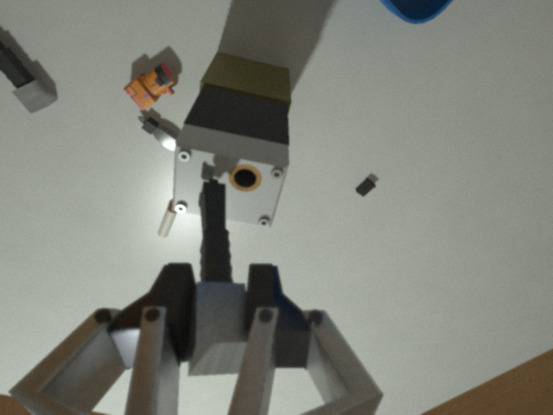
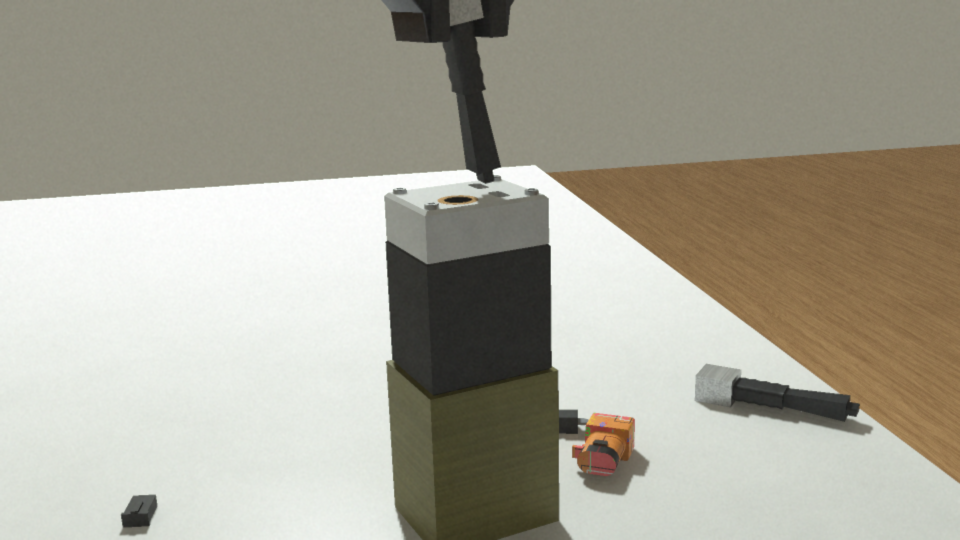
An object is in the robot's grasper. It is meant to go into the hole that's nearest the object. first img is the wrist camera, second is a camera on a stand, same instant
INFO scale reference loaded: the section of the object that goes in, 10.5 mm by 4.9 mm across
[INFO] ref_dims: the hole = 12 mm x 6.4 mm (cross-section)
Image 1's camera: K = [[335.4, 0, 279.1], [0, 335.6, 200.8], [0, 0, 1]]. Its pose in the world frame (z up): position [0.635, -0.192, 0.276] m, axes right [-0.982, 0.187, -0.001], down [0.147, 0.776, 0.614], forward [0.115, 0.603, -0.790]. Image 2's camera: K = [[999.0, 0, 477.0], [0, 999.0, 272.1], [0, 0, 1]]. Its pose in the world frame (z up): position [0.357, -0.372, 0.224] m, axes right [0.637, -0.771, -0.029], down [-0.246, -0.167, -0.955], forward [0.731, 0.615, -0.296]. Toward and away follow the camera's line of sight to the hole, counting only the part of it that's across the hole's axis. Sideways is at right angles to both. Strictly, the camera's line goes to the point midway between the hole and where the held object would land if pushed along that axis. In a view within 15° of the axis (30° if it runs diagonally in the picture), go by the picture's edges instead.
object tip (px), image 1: [212, 186]
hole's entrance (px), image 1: [207, 171]
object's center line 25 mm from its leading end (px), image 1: [213, 218]
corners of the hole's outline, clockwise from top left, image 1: [202, 160], [215, 162], [212, 181], [200, 179]
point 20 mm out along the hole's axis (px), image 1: [200, 194]
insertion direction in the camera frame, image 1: [0.00, -0.61, 0.79]
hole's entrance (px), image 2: [498, 194]
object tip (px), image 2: [485, 180]
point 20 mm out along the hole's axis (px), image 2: [497, 148]
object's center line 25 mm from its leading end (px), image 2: [475, 125]
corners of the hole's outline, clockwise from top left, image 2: [486, 192], [498, 190], [511, 195], [498, 197]
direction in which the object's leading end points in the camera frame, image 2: [0.18, 0.91, 0.37]
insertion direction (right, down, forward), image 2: [0.03, 0.95, 0.30]
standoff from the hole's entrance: 6 mm
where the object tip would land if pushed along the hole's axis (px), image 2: [486, 193]
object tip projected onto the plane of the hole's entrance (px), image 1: [214, 179]

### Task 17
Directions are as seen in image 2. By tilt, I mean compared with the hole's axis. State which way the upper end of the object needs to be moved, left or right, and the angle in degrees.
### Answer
Right, 9 degrees

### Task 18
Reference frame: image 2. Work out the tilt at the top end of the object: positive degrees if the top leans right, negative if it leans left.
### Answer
-9°

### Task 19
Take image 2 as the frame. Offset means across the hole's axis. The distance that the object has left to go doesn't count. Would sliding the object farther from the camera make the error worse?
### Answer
Yes

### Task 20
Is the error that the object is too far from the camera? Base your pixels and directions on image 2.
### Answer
Yes

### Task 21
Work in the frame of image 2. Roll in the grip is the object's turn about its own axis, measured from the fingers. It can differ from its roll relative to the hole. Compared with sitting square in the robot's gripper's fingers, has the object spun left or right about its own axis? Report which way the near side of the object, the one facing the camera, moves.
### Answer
left

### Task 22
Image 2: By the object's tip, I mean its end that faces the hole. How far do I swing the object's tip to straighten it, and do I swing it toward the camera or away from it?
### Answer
5°, toward the camera

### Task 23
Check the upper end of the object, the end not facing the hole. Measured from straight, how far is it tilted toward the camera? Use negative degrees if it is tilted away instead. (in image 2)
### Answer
5°

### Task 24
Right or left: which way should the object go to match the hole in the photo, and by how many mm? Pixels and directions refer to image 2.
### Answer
Right, 5 mm

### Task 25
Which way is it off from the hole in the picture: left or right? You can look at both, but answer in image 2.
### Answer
Left

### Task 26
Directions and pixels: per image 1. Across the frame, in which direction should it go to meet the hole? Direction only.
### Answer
left

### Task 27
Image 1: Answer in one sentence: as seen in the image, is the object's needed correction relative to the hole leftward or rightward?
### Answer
Its needed correction is leftward.
